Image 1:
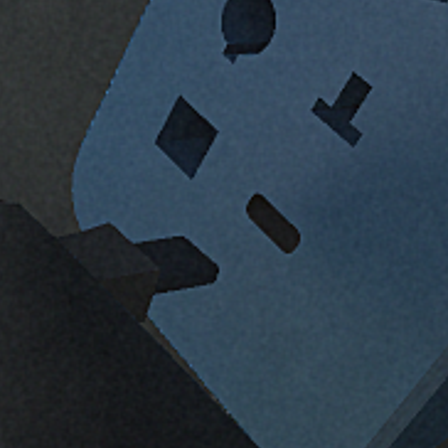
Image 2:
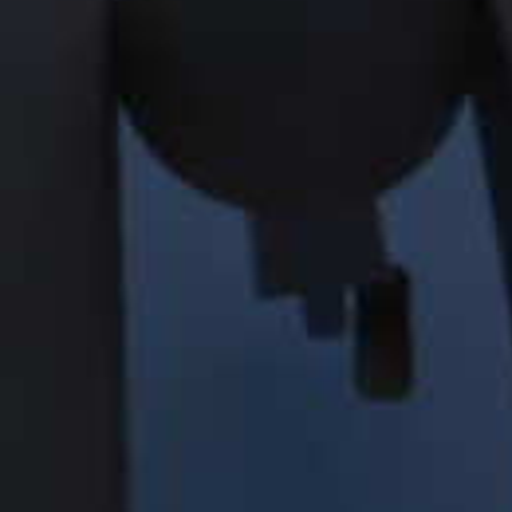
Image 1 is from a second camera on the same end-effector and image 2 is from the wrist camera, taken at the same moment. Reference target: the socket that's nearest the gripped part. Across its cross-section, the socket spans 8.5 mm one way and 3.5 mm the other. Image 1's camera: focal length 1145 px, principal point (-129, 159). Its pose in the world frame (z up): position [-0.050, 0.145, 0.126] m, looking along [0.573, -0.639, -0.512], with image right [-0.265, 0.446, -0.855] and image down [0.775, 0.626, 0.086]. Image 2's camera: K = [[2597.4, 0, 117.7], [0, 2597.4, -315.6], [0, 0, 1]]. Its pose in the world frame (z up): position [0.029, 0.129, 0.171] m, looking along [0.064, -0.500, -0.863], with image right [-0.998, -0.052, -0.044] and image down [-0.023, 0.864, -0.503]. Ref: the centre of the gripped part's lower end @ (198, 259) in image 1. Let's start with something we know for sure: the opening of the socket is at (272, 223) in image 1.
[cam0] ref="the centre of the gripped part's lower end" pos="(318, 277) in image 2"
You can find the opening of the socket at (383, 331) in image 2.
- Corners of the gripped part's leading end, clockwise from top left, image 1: (181, 233), (221, 268), (215, 285), (175, 250)
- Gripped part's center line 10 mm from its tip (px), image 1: (130, 270)
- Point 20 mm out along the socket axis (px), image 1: (151, 243)
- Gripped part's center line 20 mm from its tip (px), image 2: (302, 132)
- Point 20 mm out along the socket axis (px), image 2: (399, 224)
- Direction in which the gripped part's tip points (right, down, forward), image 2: [0.11, 0.56, 0.82]
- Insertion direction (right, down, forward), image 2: [0.04, 0.50, 0.86]
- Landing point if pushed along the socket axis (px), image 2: (315, 329)
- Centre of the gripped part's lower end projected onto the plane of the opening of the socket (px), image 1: (257, 248)

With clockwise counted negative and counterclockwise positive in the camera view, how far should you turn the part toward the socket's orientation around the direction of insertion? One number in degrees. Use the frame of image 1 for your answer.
-10°

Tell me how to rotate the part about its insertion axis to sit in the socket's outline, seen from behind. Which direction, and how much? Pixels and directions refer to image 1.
Clockwise, 10 degrees

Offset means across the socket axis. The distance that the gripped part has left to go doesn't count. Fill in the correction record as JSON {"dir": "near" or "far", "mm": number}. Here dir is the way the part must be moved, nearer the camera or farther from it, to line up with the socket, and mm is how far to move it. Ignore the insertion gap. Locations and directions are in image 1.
{"dir": "near", "mm": 3.1}

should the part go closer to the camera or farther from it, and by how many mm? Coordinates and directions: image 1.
closer to the camera, 3.1 mm

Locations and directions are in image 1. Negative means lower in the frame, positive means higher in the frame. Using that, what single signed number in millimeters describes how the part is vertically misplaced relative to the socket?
-2.6 mm

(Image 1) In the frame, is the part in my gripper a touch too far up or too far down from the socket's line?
down
